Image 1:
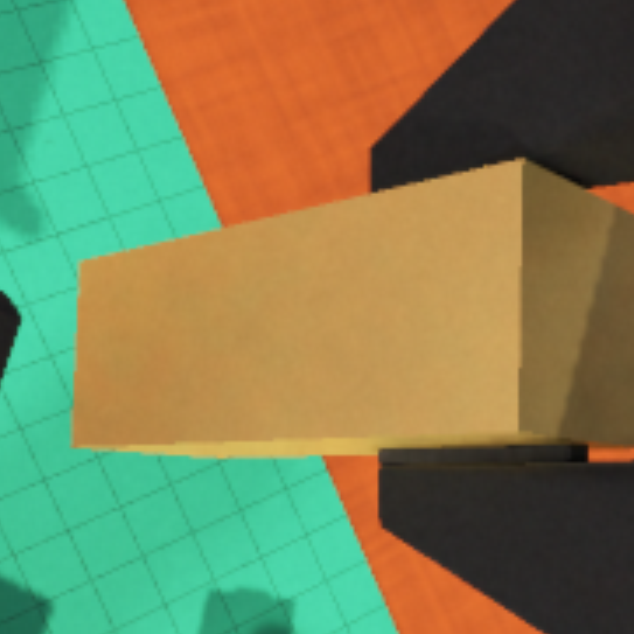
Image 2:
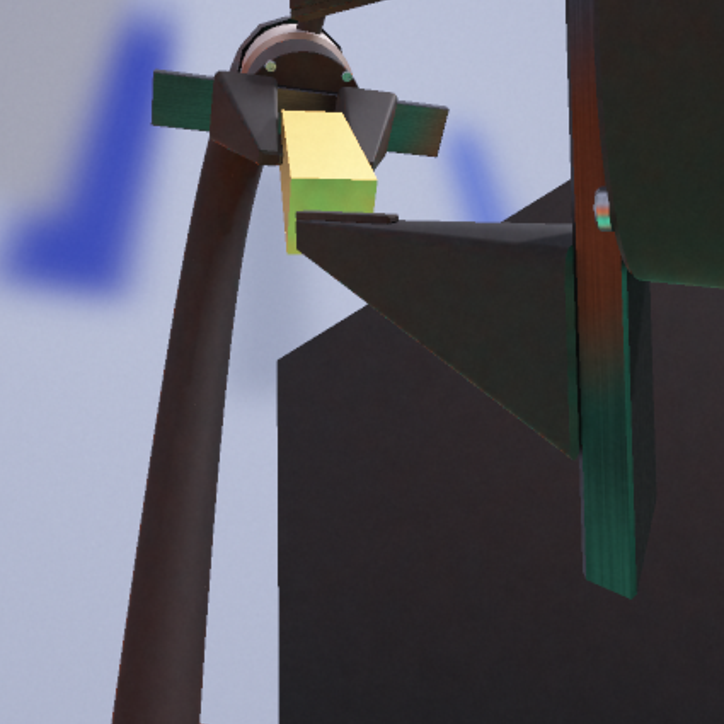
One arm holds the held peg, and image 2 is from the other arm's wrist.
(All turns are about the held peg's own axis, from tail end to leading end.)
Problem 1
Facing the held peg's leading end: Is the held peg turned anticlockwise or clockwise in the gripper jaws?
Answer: anticlockwise
